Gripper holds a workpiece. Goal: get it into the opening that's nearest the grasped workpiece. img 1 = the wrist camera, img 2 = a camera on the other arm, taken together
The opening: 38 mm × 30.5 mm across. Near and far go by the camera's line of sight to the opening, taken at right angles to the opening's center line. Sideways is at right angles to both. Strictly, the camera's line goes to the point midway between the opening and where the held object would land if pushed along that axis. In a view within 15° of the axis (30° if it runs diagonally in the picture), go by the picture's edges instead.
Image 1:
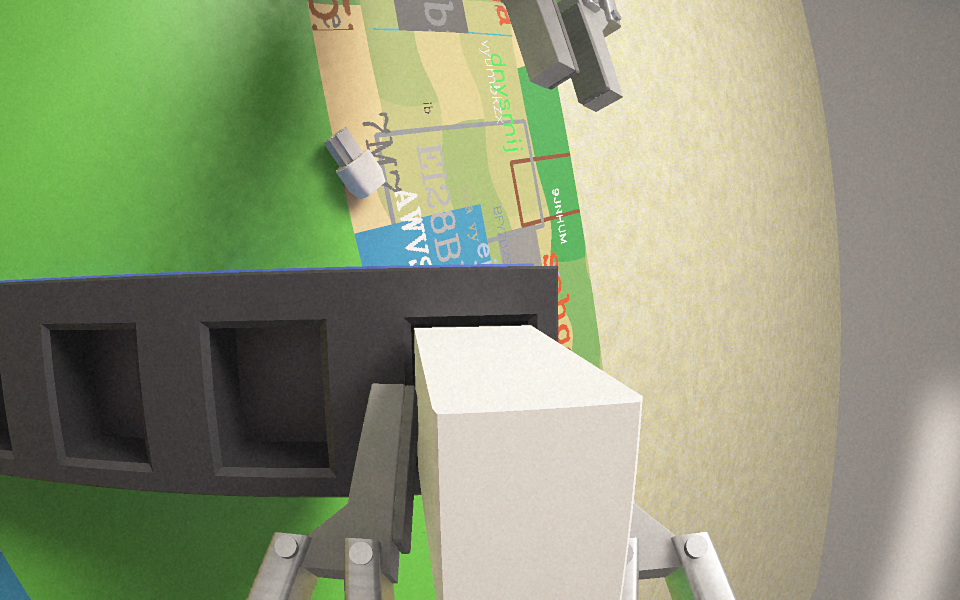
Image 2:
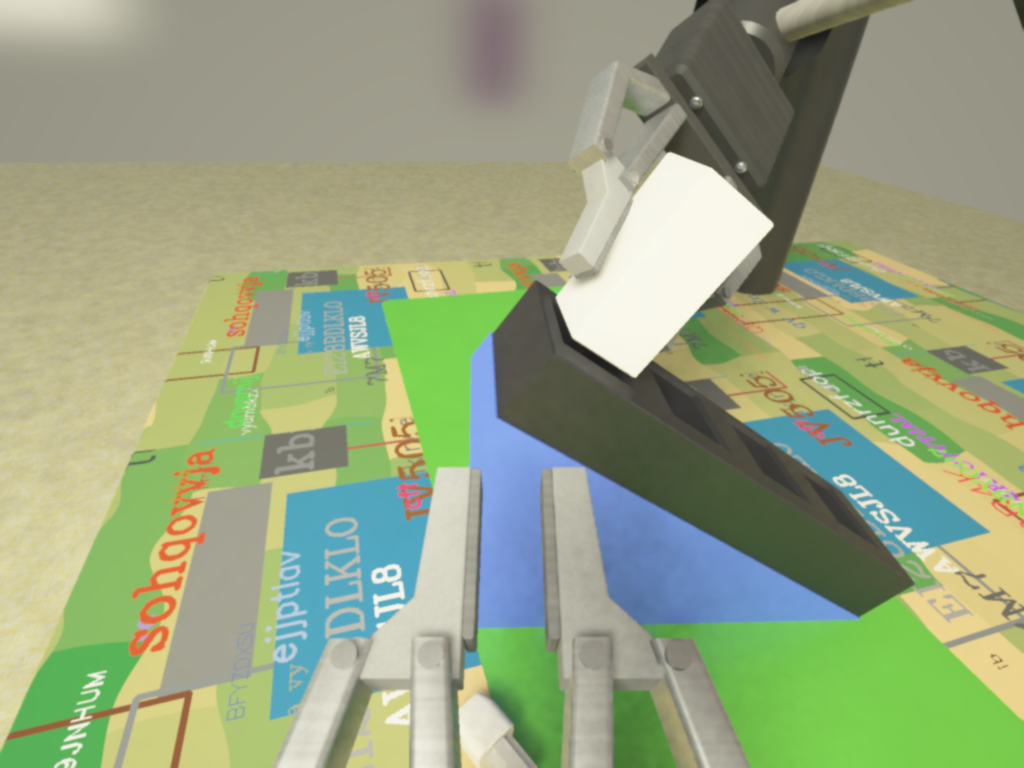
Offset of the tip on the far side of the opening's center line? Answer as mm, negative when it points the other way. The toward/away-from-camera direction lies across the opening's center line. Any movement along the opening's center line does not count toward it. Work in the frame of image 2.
0
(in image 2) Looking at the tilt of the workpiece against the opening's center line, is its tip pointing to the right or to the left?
right
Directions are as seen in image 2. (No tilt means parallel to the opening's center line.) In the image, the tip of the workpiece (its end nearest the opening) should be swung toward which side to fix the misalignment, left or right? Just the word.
left
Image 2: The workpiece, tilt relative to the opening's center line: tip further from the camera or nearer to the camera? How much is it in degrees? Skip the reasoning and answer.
2° nearer
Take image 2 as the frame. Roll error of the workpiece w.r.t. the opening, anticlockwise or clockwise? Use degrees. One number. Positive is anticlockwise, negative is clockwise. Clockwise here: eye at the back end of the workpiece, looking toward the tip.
-1
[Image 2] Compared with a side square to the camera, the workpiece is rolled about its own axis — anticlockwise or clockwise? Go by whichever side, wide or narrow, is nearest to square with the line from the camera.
anticlockwise
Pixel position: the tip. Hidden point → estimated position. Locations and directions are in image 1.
(473, 397)
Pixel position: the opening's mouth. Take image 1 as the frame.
(472, 396)
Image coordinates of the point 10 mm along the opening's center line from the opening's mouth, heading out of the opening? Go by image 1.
(477, 406)
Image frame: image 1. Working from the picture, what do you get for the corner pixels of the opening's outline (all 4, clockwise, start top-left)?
(411, 325), (529, 321), (530, 461), (416, 468)
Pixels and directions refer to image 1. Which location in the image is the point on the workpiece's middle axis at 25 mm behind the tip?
(489, 430)
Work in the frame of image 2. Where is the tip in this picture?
(592, 336)
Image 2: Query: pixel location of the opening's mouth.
(590, 338)
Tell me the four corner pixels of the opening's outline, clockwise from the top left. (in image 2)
(553, 297), (608, 335), (631, 385), (567, 343)
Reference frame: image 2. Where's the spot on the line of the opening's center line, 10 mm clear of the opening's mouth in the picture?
(607, 319)
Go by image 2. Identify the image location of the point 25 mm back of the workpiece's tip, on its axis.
(636, 284)
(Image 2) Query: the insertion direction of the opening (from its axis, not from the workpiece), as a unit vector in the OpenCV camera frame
[-0.59, 0.69, 0.41]
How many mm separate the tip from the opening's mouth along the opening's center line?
1 mm
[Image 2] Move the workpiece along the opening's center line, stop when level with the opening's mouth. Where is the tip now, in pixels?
(590, 338)
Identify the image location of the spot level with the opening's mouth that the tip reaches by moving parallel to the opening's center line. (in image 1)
(472, 396)
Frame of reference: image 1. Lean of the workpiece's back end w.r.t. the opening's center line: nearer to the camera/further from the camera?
further
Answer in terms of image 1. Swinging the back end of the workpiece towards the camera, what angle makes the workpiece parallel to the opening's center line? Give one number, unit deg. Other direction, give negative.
3
